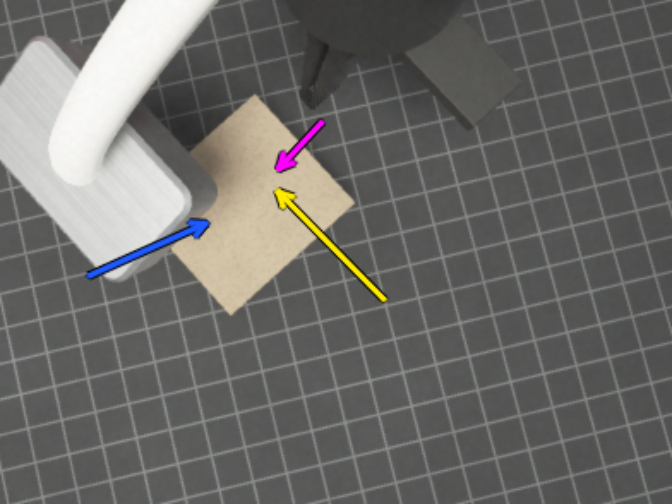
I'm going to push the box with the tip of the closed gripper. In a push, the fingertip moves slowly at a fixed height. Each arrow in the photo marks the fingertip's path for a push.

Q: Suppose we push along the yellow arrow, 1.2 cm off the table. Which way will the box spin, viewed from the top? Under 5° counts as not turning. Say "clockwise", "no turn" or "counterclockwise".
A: counterclockwise
